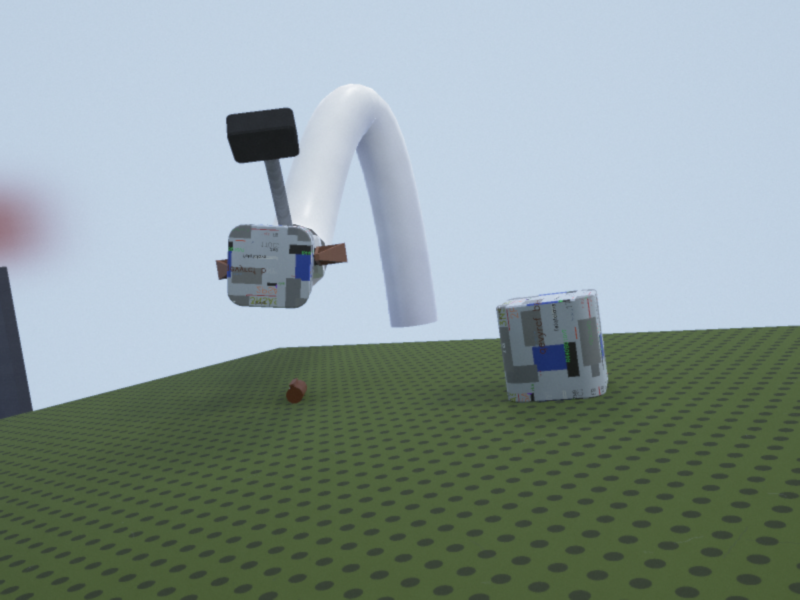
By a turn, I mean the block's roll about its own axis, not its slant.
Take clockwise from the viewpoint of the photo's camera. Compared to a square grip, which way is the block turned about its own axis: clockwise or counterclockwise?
Clockwise

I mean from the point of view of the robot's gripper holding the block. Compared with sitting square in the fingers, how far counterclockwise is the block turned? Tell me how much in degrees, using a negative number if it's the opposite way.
11
